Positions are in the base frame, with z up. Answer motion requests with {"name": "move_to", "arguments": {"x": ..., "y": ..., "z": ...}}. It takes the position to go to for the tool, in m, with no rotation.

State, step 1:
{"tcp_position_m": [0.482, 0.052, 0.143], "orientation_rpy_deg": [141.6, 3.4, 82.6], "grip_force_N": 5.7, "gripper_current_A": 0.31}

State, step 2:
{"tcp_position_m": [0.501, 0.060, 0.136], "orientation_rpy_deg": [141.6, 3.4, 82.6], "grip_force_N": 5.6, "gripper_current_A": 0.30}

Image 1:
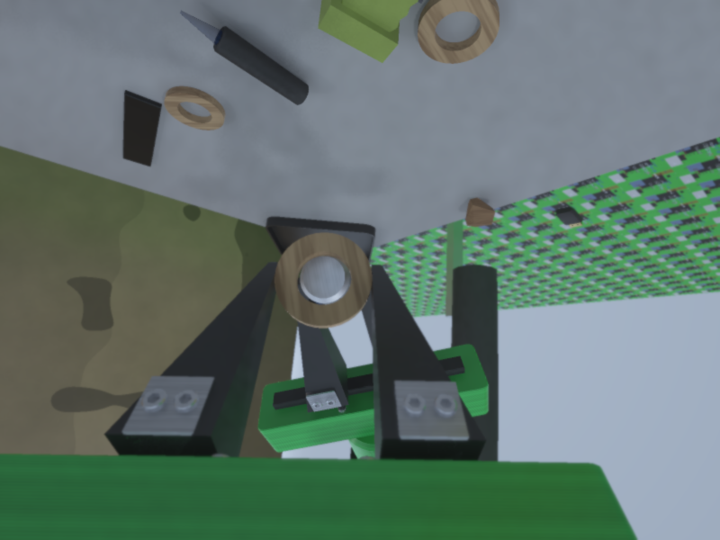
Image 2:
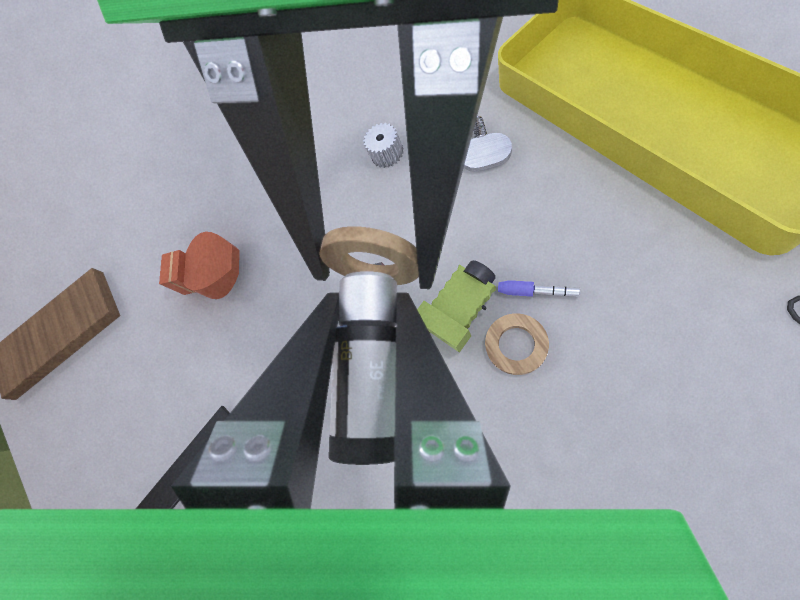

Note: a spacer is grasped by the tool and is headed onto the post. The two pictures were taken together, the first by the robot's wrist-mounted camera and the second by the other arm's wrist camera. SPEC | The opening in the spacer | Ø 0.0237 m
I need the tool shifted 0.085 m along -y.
{"name": "move_to", "arguments": {"x": 0.501, "y": -0.025, "z": 0.136}}
